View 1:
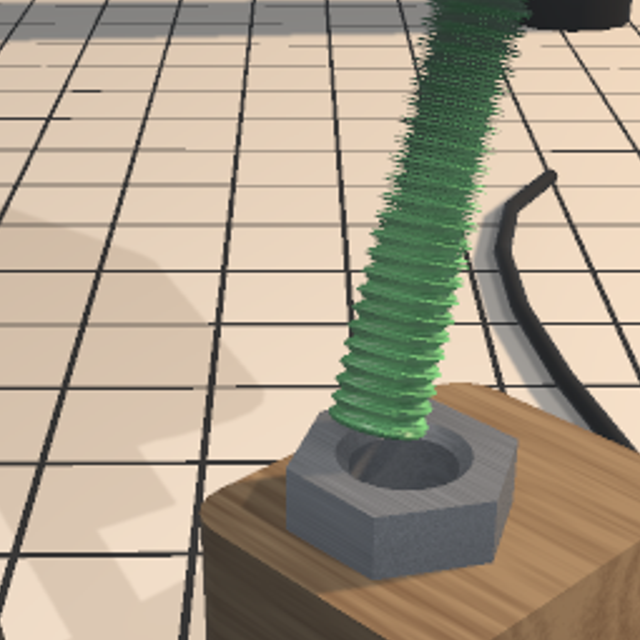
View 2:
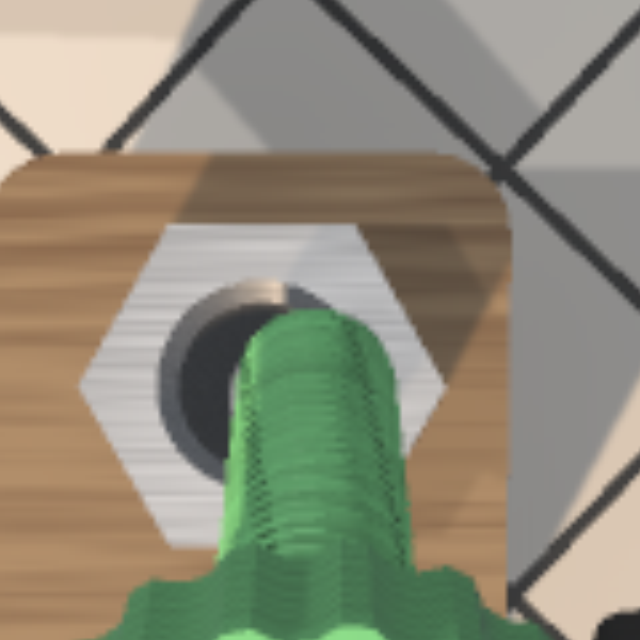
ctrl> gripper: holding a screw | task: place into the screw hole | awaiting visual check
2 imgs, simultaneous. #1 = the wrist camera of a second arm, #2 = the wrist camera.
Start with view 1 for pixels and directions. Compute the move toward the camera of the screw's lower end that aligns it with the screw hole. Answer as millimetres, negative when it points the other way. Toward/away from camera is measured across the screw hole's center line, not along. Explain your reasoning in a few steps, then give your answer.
Tip at [376, 425], screw hole at [404, 453]
Gap along the axis ≈ 2.0 mm
Pushed straight in, it lands at [375, 440]
Its miss has a component of 11.8 px away from the camera
Scale that way ≈ 4.36 px/mm
Offset = 11.8 / 4.36 = 2.7 mm
Final answer: 2.7

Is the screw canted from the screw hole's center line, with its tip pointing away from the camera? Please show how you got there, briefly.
If it were straight, the screw would be seen about 60° from end-on
It's seen about 78° from end-on
Its tail end leans 78 - 60 = 18° away from the camera, so its tip points toward the camera
Final answer: No

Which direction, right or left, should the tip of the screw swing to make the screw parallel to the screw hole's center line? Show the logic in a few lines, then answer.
Tip at [376, 425]
30 mm back along its center line: [438, 169]
If it were straight, that would be at [382, 178]
The difference has a component of 56.7 px right
At about 9.28 px/mm, that's 56.7 / 9.28 = 6.1 mm
Its tail end leans asin(6.1 / 30) = 12° that way, so its tip points left
Final answer: Right

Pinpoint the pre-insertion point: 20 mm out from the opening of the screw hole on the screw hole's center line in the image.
[410, 294]

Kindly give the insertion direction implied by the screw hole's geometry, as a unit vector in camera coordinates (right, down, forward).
[-0.01, 0.85, 0.52]

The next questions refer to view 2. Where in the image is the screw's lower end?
[316, 381]

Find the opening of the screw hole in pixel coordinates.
[261, 386]

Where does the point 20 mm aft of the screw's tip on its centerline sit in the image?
[316, 480]

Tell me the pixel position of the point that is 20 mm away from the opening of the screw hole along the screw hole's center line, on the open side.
[238, 378]

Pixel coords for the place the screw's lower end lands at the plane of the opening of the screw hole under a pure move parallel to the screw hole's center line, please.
[318, 382]
